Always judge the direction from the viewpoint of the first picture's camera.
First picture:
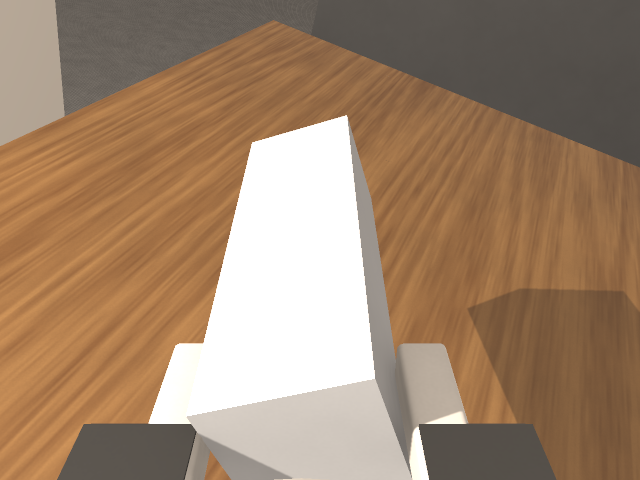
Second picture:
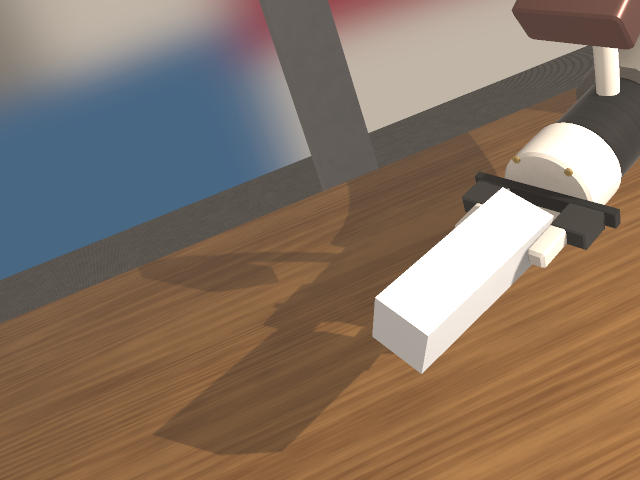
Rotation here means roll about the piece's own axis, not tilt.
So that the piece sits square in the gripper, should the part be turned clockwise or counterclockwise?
clockwise
